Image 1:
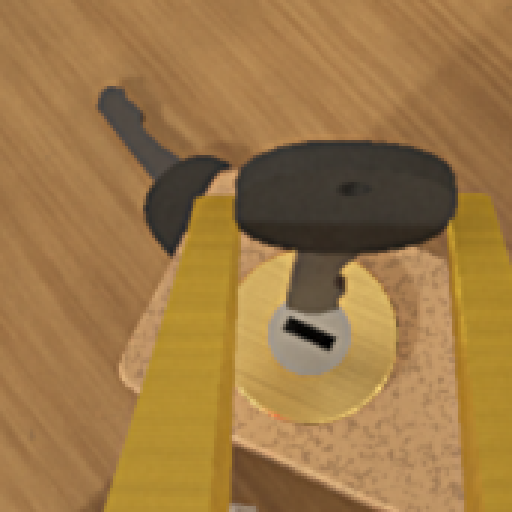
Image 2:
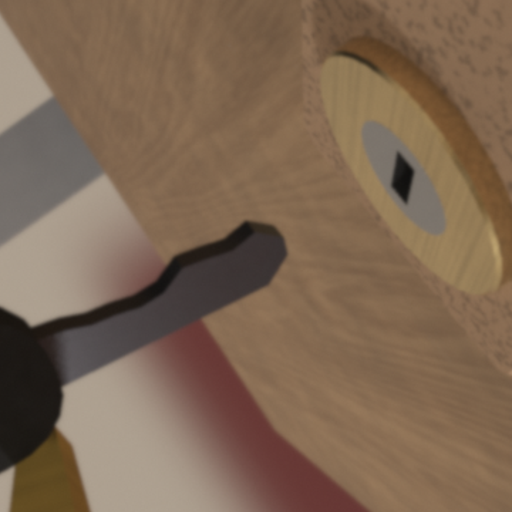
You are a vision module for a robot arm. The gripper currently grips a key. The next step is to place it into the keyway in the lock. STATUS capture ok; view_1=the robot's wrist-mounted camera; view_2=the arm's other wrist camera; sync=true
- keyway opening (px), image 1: (309, 334)
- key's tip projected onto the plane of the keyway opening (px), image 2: (392, 165)
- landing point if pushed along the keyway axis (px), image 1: (315, 324)
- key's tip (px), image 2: (281, 239)
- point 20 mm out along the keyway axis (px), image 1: (304, 308)
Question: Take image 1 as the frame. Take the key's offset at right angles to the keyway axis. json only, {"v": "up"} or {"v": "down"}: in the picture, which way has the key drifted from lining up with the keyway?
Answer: {"v": "up"}
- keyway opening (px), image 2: (402, 178)
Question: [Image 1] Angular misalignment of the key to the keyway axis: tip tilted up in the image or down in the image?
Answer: down
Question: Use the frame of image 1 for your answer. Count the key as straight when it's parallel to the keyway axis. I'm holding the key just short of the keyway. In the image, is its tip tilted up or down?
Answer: Down
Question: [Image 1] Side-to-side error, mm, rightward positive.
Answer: 1.0 mm
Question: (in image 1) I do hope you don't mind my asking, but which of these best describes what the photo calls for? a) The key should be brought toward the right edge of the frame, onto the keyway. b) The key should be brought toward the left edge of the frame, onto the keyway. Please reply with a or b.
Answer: b
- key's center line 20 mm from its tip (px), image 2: (121, 319)
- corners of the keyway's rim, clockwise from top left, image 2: (397, 149), (415, 170), (407, 205), (391, 186)
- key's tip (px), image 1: (312, 306)
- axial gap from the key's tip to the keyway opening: 14.4 mm
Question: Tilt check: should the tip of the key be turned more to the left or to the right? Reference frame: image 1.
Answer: right
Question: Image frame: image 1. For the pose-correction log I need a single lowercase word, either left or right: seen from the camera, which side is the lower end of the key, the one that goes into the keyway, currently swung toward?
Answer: left
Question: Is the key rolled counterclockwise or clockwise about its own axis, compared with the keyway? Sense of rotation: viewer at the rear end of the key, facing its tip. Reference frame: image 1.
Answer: counterclockwise
